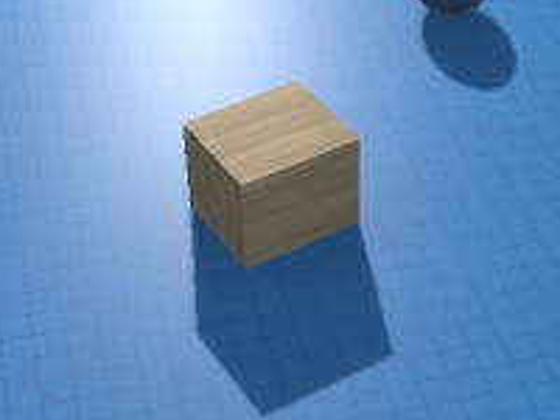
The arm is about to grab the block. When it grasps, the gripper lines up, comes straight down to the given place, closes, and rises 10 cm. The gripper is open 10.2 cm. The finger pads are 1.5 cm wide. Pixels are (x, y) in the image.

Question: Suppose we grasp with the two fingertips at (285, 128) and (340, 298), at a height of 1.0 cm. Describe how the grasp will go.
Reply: It's held firmly, and lifts cleanly.
